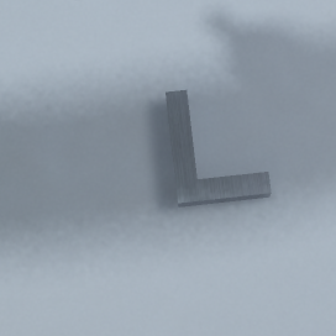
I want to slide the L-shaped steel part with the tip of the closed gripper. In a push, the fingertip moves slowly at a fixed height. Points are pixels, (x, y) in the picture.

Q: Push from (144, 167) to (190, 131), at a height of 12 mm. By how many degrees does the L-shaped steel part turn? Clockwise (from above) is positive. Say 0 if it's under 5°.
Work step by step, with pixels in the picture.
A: In the picture, it goes mostly right.
The center of mass is at (202, 163).
The push's line passes above the center of mass.
Pushing right, above the center of mass, turns it clockwise.
Answer: 25
